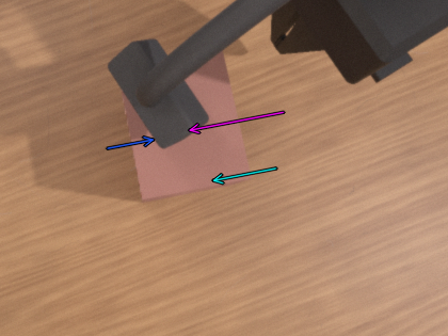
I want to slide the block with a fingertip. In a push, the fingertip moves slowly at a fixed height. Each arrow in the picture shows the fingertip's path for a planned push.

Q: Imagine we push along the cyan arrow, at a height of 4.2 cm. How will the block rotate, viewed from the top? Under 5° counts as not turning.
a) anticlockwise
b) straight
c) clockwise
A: c
